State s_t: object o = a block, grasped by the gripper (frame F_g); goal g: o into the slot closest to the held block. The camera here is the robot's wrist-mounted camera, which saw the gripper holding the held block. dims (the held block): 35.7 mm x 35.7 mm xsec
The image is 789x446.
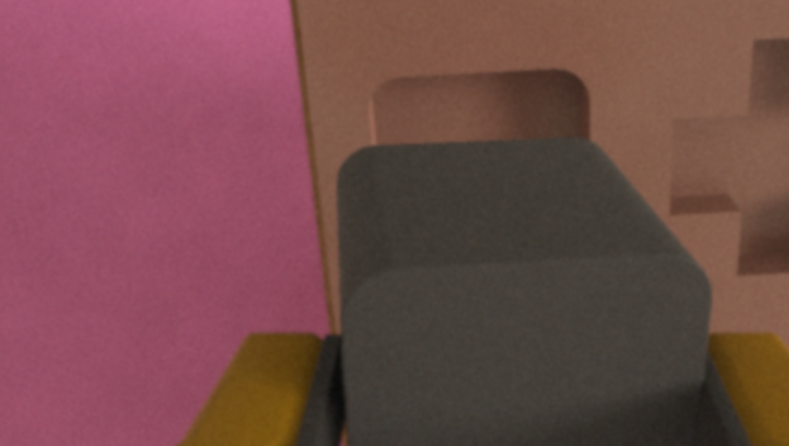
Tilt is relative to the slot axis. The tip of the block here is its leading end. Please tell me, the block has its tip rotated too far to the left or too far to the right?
Too far to the left.
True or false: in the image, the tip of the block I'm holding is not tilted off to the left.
False
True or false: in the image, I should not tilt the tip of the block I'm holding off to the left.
True
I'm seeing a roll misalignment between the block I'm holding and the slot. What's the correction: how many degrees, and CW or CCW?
3° CCW
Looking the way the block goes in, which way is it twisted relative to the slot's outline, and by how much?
Clockwise, 3°
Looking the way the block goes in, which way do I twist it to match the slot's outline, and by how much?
Counterclockwise, 3°
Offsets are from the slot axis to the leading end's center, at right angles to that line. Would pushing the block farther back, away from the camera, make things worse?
No
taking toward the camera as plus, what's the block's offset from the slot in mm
+2.1 mm
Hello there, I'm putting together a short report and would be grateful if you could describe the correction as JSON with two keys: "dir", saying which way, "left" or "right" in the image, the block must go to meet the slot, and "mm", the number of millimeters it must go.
{"dir": "right", "mm": 2.5}
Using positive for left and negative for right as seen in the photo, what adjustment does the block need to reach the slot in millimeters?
-2.5 mm
